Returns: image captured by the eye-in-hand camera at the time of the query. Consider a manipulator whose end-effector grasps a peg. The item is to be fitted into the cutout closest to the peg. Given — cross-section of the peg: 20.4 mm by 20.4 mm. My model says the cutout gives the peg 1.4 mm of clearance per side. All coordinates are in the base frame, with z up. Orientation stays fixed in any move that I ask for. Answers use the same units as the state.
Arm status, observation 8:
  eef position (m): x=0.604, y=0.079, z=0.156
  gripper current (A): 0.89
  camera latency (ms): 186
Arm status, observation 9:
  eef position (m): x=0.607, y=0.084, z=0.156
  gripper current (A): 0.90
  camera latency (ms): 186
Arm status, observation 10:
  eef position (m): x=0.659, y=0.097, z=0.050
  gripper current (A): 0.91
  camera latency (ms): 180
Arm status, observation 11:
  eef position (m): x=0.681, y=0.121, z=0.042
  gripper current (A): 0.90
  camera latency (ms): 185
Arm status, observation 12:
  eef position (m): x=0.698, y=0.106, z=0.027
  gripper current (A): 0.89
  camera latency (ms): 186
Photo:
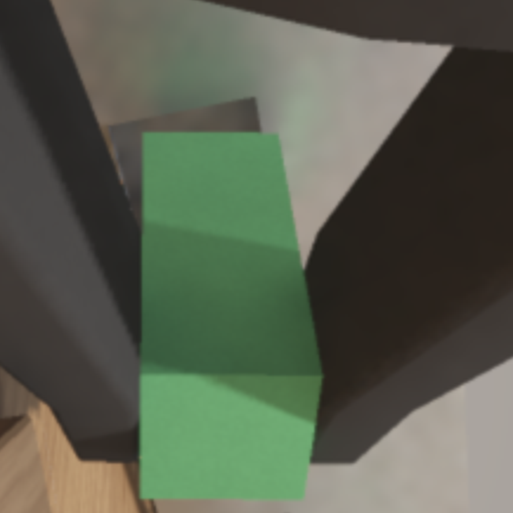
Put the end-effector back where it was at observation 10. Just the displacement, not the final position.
x=-0.039, y=-0.009, z=0.023

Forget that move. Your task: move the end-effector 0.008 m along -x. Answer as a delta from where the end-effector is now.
x=-0.008, y=0.000, z=0.000
